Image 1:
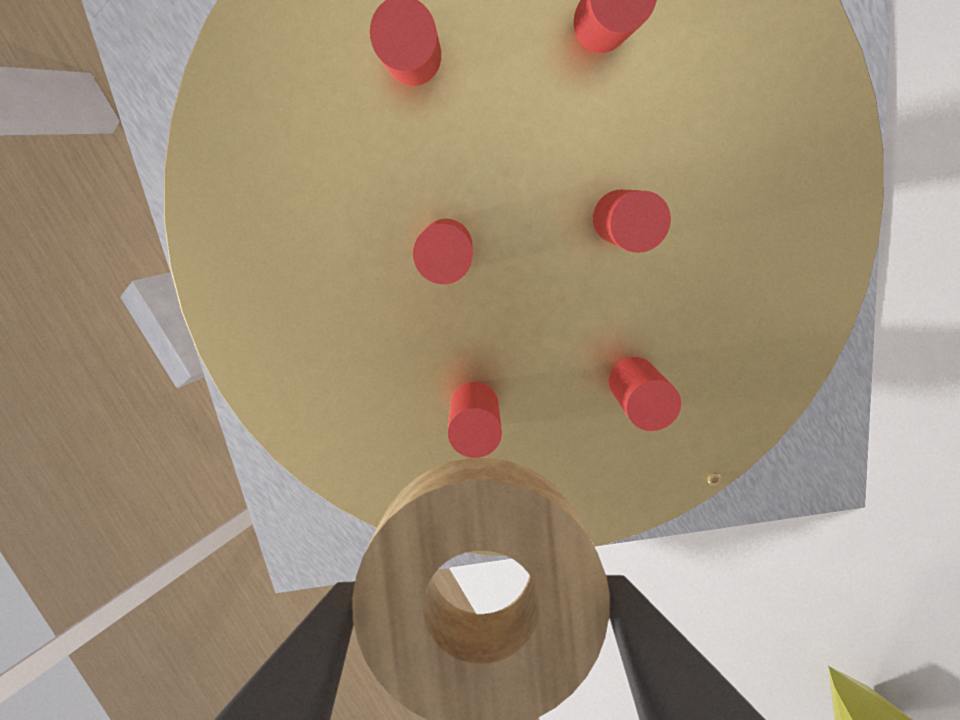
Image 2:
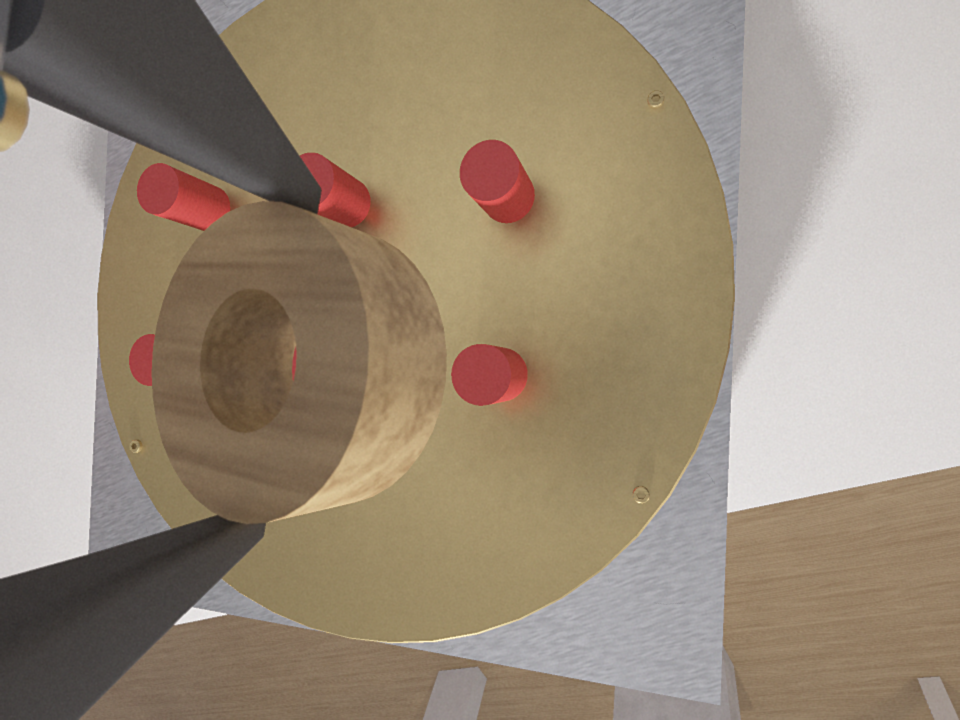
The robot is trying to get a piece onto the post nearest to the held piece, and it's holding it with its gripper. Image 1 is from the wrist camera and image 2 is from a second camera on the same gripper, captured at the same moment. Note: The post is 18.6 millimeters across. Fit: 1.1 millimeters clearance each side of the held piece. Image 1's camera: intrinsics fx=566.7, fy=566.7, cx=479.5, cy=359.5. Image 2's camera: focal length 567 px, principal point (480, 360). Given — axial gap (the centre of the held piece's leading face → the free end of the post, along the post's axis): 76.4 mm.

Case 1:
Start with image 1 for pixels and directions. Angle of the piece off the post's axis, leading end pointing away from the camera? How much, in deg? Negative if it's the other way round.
14
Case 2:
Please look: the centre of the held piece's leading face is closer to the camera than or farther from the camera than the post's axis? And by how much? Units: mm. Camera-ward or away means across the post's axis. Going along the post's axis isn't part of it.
closer, 5 mm
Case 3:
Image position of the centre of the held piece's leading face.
(480, 565)
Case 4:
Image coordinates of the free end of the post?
(474, 433)
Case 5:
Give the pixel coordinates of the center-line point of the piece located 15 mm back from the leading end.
(481, 599)
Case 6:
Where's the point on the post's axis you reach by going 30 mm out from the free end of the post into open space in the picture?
(475, 477)
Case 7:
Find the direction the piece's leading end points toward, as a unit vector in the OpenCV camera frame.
[0.00, -0.06, 1.00]
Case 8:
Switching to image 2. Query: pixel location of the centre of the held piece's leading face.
(334, 366)
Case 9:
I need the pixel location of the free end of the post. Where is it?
(480, 374)
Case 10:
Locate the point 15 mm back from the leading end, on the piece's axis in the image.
(262, 361)
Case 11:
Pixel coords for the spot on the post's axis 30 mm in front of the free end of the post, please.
(448, 375)
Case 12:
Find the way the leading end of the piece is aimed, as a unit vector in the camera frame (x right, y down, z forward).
[0.49, 0.06, 0.87]
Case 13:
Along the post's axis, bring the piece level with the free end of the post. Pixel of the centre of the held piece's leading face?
(465, 368)
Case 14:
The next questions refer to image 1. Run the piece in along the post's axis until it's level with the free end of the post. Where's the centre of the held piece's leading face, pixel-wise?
(477, 419)
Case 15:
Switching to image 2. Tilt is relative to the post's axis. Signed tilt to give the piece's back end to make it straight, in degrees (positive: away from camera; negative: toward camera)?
-14°
